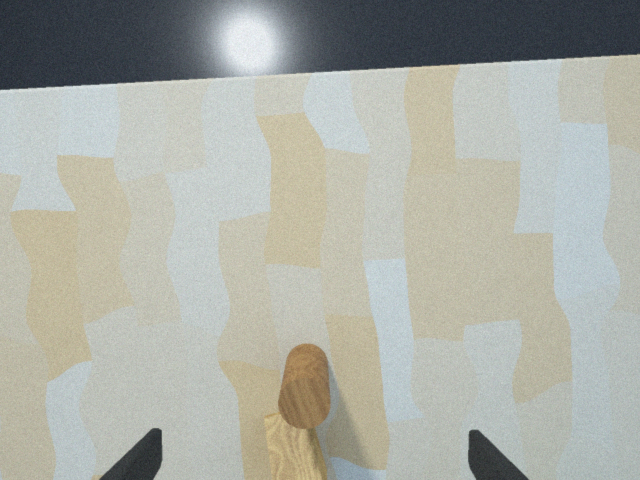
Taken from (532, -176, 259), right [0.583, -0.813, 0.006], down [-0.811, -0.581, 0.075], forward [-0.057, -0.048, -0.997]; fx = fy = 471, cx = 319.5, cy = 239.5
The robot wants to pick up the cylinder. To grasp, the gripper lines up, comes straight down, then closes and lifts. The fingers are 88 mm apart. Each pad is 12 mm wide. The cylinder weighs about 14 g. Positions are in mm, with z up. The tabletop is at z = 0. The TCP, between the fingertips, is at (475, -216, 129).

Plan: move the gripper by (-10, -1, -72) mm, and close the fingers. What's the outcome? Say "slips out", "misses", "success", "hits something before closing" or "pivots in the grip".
misses

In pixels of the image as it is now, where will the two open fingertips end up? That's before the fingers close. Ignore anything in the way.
(205, 380) and (404, 381)

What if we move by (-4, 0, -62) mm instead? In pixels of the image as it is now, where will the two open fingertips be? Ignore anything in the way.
(205, 377) and (415, 378)

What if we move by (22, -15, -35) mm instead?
(261, 371) and (505, 372)

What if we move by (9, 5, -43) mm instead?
(202, 361) and (435, 362)

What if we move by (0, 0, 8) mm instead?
(152, 461) and (478, 462)

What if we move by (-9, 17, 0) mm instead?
(93, 437) and (400, 438)

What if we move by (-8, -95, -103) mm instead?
(370, 458) and (540, 459)

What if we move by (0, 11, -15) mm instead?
(147, 401) and (425, 403)
